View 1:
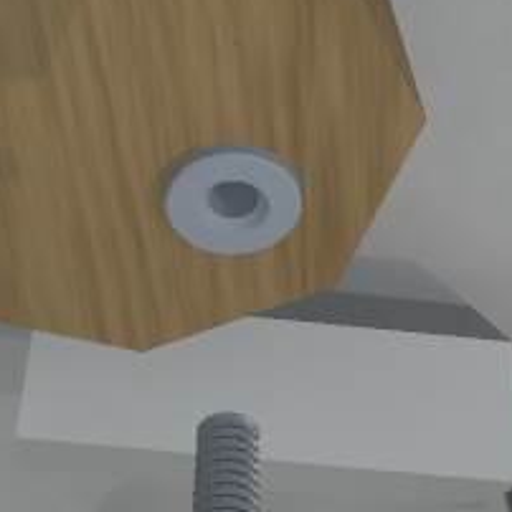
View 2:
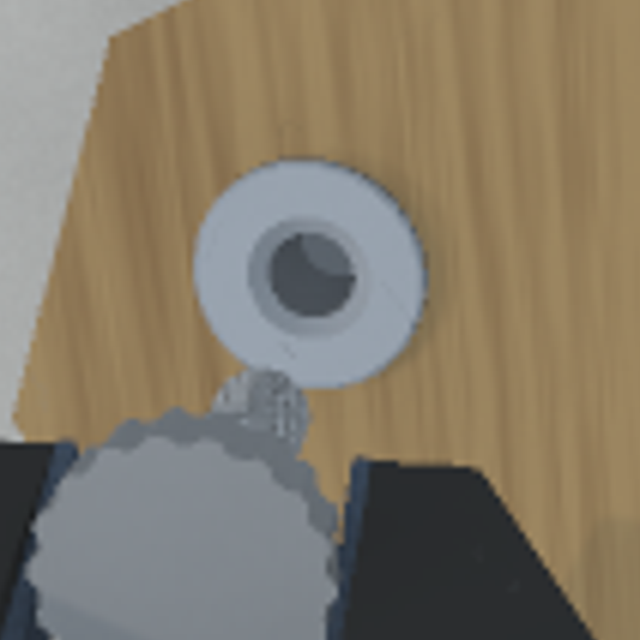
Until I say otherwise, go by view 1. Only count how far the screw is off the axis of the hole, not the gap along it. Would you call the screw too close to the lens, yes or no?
Yes
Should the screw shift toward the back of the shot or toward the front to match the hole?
Toward the back
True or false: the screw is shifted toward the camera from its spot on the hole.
True
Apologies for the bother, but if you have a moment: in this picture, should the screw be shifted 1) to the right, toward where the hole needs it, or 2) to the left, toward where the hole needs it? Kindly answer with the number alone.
1
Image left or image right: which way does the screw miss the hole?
Image left
